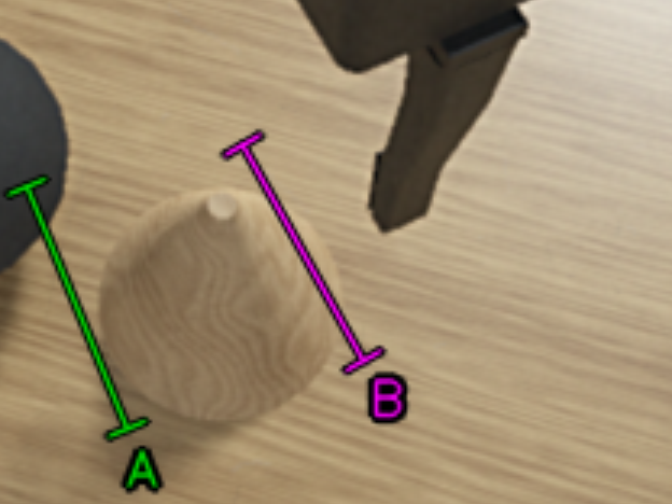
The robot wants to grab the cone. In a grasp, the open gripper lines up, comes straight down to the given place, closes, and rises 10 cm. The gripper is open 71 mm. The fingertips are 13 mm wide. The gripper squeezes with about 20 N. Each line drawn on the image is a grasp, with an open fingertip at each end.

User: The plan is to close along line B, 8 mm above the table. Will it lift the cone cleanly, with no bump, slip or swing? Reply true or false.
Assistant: false
